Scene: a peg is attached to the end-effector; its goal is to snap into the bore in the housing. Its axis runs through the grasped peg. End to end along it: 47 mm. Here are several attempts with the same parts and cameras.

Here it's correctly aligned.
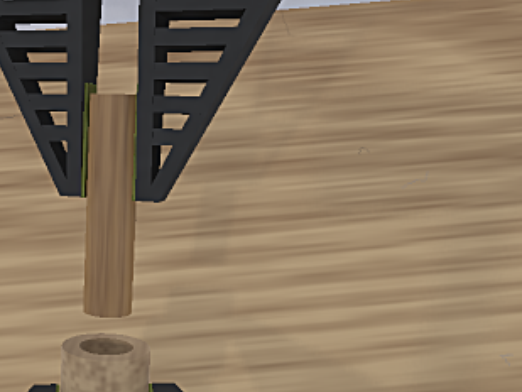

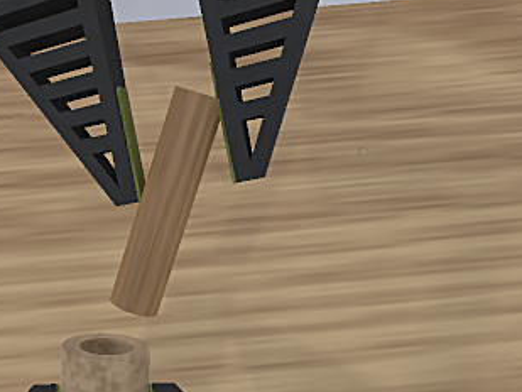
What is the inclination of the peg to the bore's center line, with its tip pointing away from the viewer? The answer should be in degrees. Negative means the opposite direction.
4
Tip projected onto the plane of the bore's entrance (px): (131, 351)
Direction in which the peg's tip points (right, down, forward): [-0.28, 0.94, 0.22]
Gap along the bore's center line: 0.0102 m

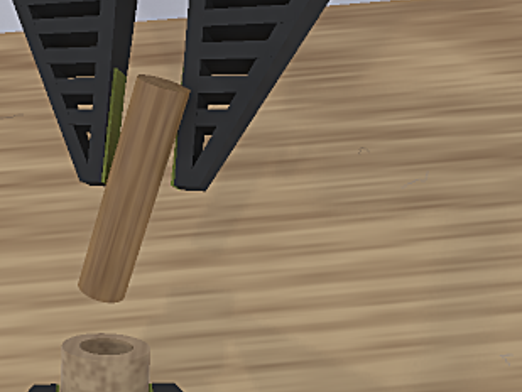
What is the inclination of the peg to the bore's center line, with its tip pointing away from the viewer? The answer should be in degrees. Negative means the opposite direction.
15
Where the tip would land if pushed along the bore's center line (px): (99, 345)
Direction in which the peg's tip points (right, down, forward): [-0.26, 0.89, 0.38]
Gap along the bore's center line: 0.0127 m

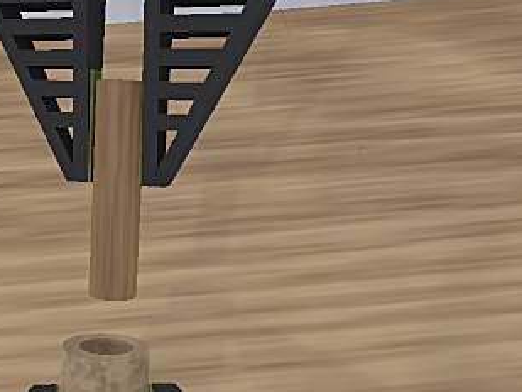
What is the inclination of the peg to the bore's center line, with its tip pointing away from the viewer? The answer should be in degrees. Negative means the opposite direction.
0
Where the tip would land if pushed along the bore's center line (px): (110, 342)
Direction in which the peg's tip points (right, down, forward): [-0.04, 0.99, 0.14]
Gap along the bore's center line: 0.0110 m

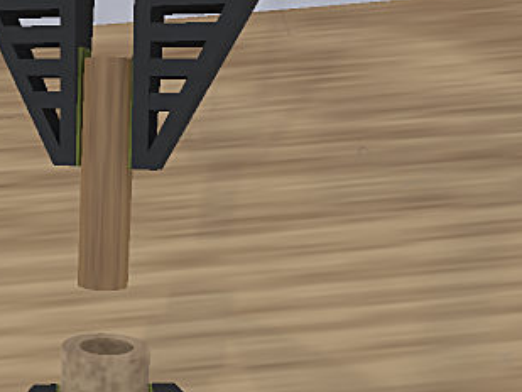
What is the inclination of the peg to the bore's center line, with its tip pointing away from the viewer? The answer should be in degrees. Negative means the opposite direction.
0
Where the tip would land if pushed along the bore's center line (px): (100, 352)
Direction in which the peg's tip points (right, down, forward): [-0.03, 0.99, 0.14]
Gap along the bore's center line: 0.0148 m

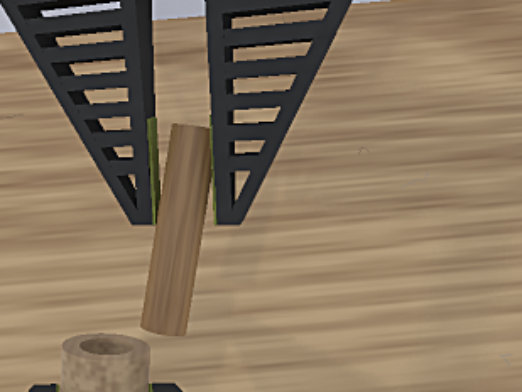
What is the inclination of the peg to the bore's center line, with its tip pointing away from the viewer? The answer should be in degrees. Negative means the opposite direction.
-3
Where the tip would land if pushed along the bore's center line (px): (162, 339)
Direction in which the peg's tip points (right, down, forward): [-0.15, 0.99, 0.09]
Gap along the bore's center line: 0.0023 m

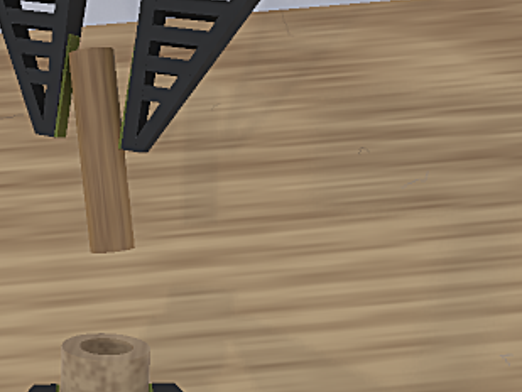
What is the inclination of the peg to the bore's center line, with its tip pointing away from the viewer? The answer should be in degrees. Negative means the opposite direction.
-3
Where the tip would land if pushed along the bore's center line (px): (109, 327)
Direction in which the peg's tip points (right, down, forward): [0.11, 0.99, 0.08]
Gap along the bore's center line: 0.0193 m

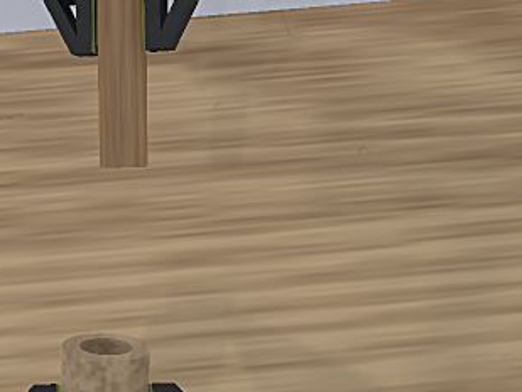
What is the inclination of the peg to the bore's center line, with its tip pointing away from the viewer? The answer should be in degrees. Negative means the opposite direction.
-1
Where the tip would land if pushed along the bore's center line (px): (117, 338)
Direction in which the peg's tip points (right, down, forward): [0.02, 0.99, 0.11]
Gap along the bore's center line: 0.0396 m
